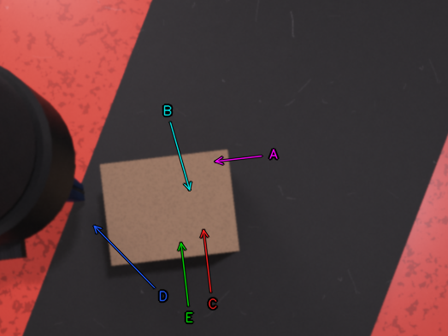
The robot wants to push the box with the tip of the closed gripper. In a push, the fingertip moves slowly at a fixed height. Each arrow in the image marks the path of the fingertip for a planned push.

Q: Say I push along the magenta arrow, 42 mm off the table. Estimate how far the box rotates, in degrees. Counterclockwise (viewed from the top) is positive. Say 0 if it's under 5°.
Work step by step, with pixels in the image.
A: The push goes from (261, 156) to (215, 161).
In the image, it goes mostly left.
The center of mass is at (177, 212).
The push's line passes above the center of mass.
Pushing left, above the center of mass, turns it counterclockwise.
Answer: 9
